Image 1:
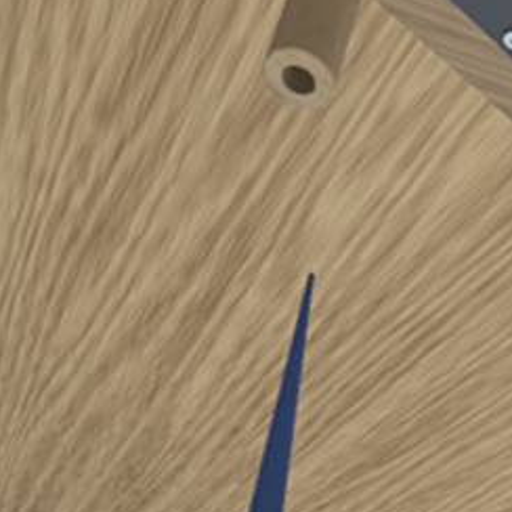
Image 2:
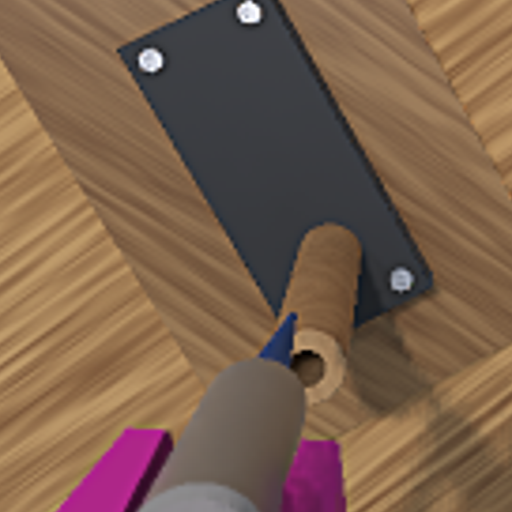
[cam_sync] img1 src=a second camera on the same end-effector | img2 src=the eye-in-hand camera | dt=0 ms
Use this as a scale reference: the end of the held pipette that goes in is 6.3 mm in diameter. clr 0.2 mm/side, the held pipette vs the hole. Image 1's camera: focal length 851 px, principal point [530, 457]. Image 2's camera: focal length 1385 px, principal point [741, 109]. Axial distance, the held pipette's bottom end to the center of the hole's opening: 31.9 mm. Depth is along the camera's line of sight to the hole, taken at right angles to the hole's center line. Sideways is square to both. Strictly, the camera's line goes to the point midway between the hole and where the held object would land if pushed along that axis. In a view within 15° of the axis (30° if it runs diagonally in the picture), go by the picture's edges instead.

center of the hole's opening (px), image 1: [298, 80]
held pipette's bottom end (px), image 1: [311, 273]
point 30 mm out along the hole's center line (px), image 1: [261, 195]
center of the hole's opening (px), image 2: [306, 368]
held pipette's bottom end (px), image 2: [292, 316]
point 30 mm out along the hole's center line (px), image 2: [293, 431]
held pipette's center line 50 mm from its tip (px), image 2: [259, 397]
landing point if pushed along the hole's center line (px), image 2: [306, 263]
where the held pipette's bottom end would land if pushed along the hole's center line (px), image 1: [343, 156]

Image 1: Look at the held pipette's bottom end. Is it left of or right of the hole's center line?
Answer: right

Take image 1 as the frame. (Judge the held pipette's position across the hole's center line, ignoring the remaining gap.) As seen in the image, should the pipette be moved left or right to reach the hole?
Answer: Left

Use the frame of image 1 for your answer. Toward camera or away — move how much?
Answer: 14.4 mm toward the camera.

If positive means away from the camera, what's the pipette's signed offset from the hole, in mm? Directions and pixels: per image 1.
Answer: +14.4 mm

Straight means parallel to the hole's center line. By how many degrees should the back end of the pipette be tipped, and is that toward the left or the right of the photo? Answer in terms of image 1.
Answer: 3.7°, toward the left.

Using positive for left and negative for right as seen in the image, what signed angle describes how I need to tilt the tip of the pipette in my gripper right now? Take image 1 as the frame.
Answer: -3.7°

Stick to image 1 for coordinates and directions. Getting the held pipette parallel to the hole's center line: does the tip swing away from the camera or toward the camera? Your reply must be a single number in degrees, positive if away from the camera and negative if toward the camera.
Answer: 4.3

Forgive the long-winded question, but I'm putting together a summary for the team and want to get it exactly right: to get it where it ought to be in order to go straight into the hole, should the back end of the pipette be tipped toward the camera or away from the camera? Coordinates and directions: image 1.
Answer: Toward

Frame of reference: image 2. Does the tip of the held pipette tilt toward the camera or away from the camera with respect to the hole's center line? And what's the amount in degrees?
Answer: away, 5.5°

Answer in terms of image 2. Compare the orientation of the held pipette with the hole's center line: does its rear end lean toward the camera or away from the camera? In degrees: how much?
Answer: toward, 5.5°
